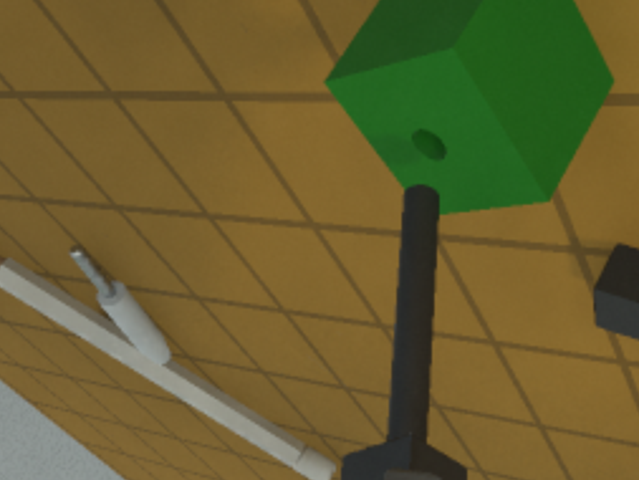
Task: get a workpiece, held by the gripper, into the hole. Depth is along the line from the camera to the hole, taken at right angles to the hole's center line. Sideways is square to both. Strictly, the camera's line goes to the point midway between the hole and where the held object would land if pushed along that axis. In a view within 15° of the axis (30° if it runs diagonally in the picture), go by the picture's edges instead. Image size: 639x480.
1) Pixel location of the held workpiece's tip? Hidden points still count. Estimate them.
[421, 196]
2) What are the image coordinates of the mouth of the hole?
[429, 145]
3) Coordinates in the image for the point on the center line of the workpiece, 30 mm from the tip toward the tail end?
[409, 400]
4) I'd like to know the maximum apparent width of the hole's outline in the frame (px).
40 px
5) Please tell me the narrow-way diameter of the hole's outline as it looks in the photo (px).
23 px
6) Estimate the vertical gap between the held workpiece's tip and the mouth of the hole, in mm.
7 mm
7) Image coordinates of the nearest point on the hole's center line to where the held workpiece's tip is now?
[403, 186]
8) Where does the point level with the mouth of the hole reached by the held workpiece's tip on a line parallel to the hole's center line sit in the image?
[446, 154]
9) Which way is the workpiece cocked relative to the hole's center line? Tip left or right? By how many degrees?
left, 21 degrees
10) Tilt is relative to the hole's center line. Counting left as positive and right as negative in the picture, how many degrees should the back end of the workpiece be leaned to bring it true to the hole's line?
21°
